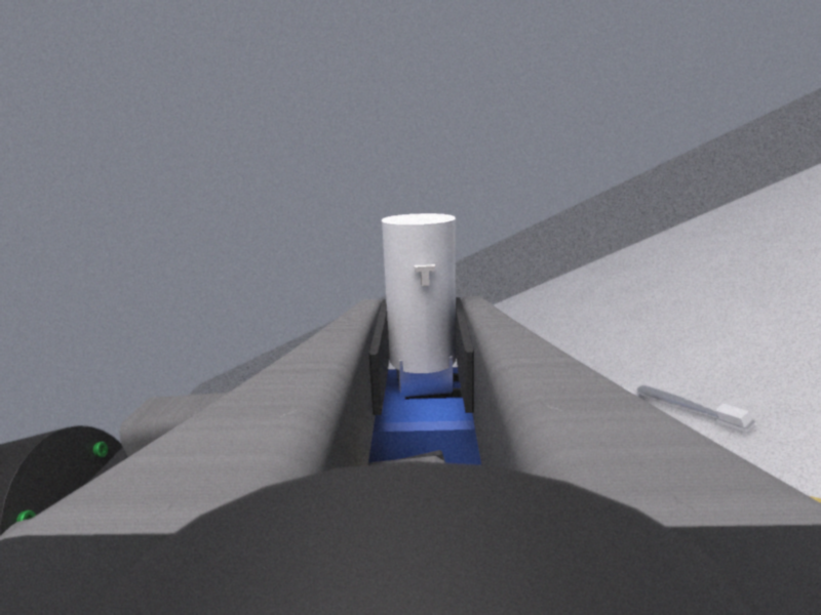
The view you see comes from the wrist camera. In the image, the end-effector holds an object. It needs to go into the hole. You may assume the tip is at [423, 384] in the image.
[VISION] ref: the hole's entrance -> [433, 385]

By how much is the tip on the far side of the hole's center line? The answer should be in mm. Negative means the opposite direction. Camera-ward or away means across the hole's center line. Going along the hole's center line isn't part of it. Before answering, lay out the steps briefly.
Tip at [423, 384], hole at [433, 385]
Gap along the axis ≈ 0.3 mm
Pushed straight in, it lands at [423, 385]
Its miss has a component of 0.7 px to the far side
Scale that way ≈ 1.55 px/mm
Offset = 0.7 / 1.55 = 0.5 mm
=> 0.5
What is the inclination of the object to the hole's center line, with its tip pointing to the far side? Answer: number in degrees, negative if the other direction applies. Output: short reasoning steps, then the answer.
If it were straight, the object would be seen about 64° from end-on
It's seen about 65° from end-on
Its tail end leans 65 - 64 = 1° to the far side, so its tip points to the near side
=> -1
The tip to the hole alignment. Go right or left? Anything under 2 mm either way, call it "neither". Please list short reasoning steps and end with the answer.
Tip at [423, 384], hole at [433, 385]
Gap along the axis ≈ 0.3 mm
Pushed straight in, it lands at [423, 385]
Its miss has a component of 9.8 px left
Scale that way ≈ 3.48 px/mm
Offset = 9.8 / 3.48 = 2.8 mm
=> Right
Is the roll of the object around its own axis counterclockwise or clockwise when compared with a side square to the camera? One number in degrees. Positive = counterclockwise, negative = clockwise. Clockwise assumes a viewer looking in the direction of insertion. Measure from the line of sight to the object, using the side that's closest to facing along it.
7
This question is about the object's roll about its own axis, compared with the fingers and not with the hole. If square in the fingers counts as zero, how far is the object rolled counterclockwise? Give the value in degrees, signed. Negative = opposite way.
8
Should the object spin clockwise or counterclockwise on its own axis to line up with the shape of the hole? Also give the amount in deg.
Clockwise, 8°
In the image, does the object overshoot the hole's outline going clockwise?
No.
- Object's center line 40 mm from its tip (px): [419, 247]
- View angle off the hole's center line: 64°
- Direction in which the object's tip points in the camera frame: [0.04, 0.96, 0.29]
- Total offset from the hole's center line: 2.8 mm
